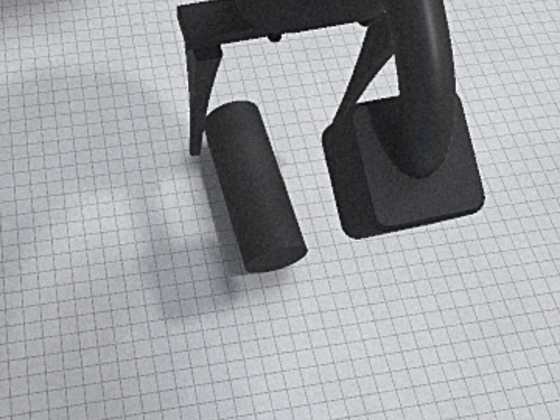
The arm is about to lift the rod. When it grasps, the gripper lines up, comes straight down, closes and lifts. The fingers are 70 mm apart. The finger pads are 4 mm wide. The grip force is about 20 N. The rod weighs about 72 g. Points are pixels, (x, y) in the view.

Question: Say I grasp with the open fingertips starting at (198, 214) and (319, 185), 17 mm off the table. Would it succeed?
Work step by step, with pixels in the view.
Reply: Way in: clear.
The fingers overlap it by 17 mm from their tips.
Width at the pads: 33 mm
Once gripped, the pads press on it head-on.
Weight: about 72 g
Center of mass: (252, 185), 9 mm horizontally from the middle of where it's gripped
The pads can hold that.
Answer: Yes.
